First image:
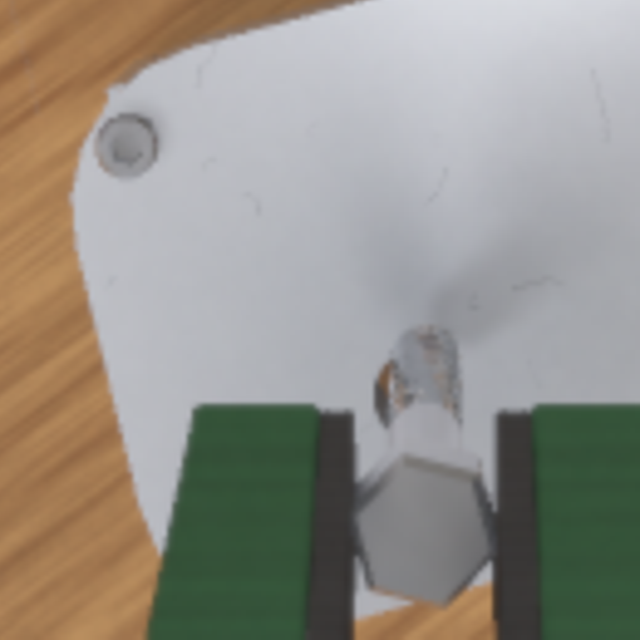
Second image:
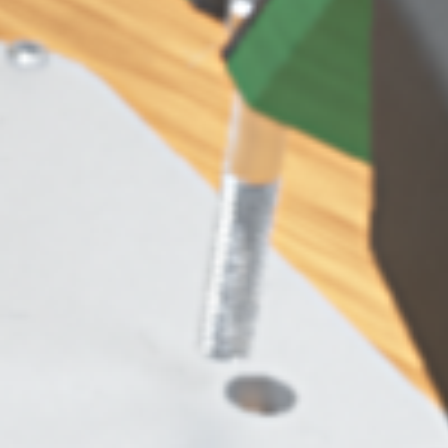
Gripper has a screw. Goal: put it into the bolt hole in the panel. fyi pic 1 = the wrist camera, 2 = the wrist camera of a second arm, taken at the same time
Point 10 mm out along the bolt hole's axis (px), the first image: [413, 439]
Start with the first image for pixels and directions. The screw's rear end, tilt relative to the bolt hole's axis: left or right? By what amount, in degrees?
Right, 2°
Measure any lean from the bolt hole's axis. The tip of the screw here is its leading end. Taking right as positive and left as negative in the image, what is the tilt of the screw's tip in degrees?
-2°
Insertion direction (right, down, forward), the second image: [-0.05, 0.85, 0.52]
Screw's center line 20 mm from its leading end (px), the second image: [256, 148]
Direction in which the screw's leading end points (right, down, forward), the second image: [-0.06, 0.87, 0.49]
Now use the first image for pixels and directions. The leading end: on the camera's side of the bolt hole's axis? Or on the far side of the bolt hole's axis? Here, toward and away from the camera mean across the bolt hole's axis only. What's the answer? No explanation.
Camera's side
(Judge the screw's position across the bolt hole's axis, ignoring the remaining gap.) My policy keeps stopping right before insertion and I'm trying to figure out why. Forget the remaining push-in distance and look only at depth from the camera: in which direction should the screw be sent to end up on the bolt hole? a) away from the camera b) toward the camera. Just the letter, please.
a
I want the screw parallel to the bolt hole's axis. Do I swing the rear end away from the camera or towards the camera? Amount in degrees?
Towards, 1°
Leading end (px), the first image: [425, 358]
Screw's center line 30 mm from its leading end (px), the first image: [423, 509]
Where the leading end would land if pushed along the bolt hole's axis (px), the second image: [216, 391]
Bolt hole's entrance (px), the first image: [418, 396]
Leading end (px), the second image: [223, 351]
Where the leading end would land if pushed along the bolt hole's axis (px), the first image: [427, 342]
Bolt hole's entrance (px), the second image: [260, 394]
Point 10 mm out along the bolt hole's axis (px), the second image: [276, 298]
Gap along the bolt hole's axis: 4.3 mm
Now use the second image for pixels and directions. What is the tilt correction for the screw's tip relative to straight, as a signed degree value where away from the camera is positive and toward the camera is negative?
+2°
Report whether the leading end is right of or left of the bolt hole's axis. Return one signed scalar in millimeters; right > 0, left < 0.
-3.8
